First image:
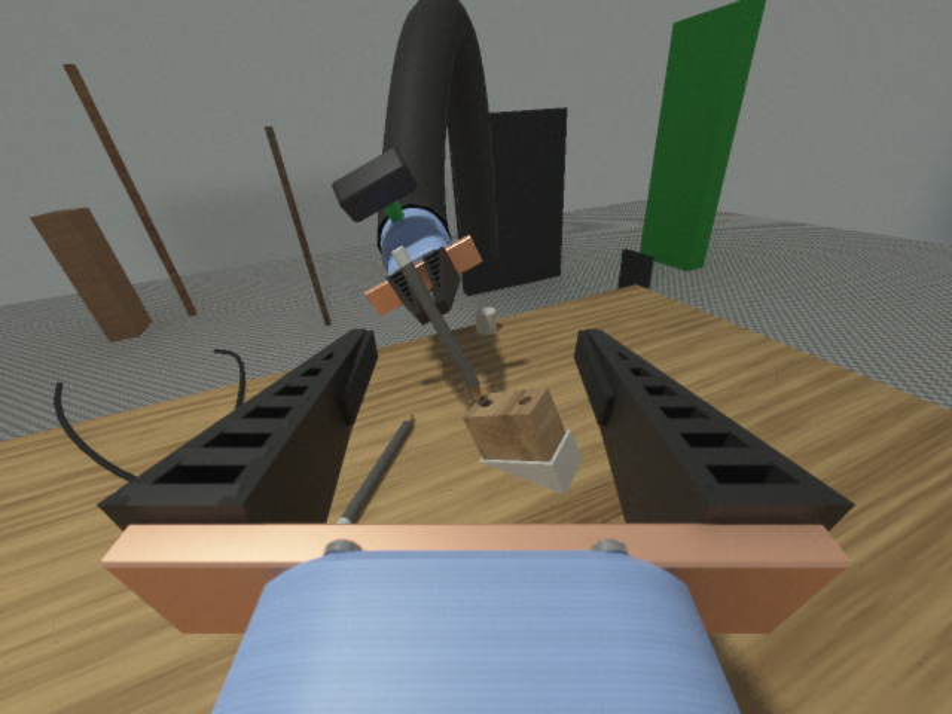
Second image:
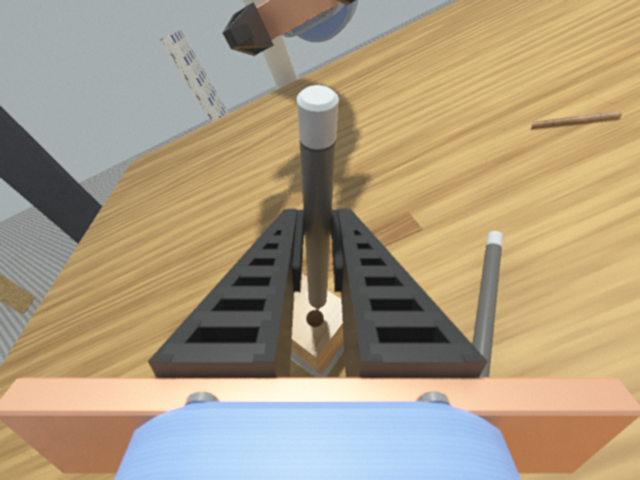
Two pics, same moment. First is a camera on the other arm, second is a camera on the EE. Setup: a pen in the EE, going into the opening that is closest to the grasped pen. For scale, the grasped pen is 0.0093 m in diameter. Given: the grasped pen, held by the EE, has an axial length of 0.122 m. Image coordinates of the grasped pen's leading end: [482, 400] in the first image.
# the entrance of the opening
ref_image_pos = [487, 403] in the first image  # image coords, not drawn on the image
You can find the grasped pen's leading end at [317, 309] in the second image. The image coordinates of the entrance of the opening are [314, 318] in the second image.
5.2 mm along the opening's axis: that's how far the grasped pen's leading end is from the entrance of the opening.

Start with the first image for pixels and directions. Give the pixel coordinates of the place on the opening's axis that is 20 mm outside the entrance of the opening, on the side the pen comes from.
[476, 381]
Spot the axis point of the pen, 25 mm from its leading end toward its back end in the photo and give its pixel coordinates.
[466, 372]
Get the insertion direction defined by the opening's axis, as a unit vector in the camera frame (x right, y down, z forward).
[0.40, 0.87, 0.29]
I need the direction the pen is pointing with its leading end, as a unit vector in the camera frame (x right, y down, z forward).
[0.46, 0.84, 0.29]
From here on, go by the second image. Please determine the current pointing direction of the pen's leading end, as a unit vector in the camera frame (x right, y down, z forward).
[0.00, 0.58, 0.82]
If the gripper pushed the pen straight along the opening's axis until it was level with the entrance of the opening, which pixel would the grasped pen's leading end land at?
[318, 313]
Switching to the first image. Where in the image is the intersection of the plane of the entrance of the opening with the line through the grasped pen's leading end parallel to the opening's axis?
[485, 405]
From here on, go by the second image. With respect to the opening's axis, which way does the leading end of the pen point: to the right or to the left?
left
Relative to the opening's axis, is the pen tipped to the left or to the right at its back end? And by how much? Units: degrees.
right, 4°
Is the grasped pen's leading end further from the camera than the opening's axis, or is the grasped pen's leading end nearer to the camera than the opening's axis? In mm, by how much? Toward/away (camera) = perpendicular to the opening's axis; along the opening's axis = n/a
further, 2 mm
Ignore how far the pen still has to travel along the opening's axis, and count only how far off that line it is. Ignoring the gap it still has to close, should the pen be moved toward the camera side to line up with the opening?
Yes
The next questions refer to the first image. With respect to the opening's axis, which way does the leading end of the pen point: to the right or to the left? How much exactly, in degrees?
right, 4°
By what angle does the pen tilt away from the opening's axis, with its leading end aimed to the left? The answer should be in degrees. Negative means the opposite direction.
-4
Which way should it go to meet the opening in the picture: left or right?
Right
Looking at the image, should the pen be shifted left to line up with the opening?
No
